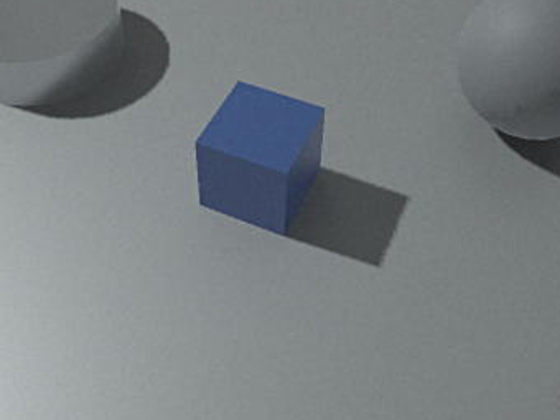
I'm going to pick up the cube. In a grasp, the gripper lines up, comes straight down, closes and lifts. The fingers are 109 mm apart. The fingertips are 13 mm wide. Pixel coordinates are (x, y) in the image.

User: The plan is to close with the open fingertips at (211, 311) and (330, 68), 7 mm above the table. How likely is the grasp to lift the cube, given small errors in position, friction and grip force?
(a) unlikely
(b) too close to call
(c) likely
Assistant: c
